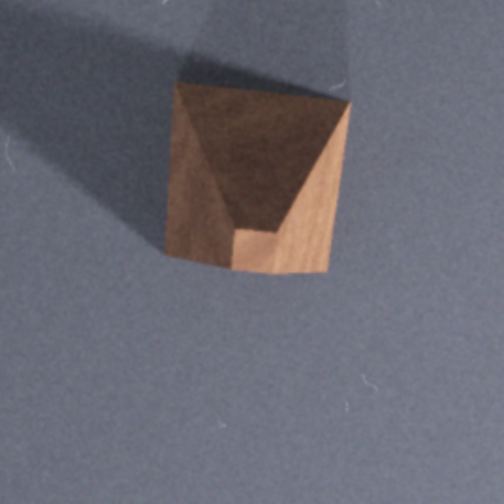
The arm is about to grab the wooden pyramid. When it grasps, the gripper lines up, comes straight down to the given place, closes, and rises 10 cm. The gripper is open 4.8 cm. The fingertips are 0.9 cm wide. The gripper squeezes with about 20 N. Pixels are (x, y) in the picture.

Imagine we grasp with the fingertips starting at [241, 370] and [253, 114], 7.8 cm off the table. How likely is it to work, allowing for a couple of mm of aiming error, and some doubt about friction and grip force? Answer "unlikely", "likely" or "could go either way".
unlikely
